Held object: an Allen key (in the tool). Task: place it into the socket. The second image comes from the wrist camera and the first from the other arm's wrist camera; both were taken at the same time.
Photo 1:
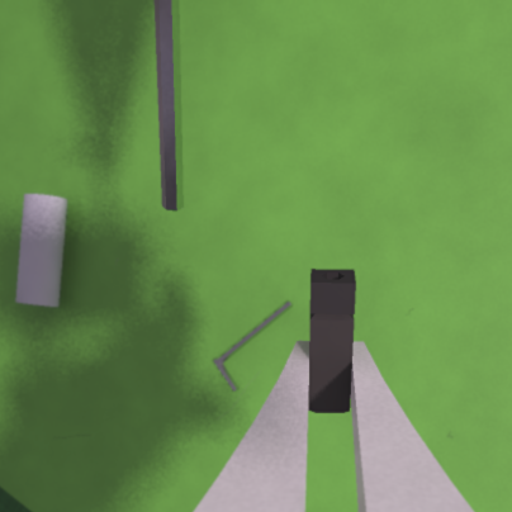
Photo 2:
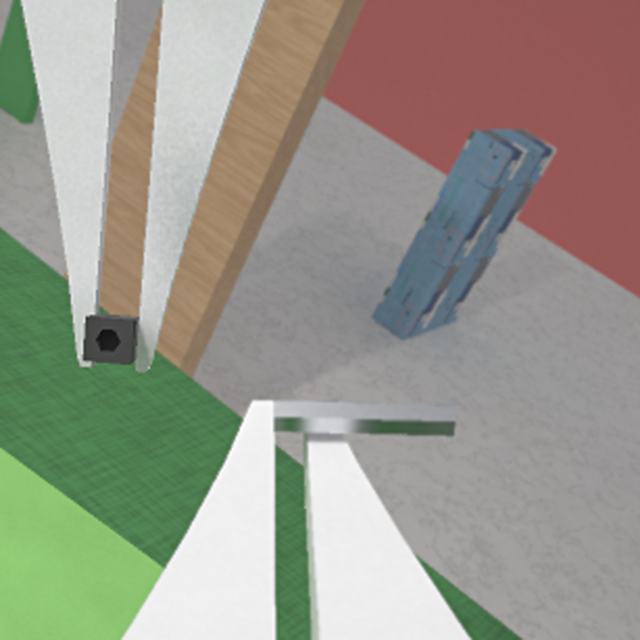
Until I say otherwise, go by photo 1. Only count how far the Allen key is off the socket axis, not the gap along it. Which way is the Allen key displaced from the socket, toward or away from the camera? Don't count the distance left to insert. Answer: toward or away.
away
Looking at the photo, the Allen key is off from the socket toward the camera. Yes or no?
No
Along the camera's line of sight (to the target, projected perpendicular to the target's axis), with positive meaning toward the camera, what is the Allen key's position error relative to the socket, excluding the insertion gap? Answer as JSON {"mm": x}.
{"mm": -8.0}
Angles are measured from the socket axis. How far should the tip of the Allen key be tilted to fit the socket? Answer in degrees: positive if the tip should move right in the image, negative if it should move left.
+3°
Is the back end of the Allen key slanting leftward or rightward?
It slants rightward.
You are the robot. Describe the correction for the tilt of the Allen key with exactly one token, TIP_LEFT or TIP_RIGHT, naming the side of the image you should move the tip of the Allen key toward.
TIP_RIGHT
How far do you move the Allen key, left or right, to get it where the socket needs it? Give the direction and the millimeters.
25.2 mm right
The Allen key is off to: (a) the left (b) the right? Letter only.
a
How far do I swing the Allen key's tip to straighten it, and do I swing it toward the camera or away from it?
3°, toward the camera
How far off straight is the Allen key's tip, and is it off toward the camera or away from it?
3°, away from the camera
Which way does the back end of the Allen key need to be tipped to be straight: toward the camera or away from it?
The back end needs to be tipped away from the camera.
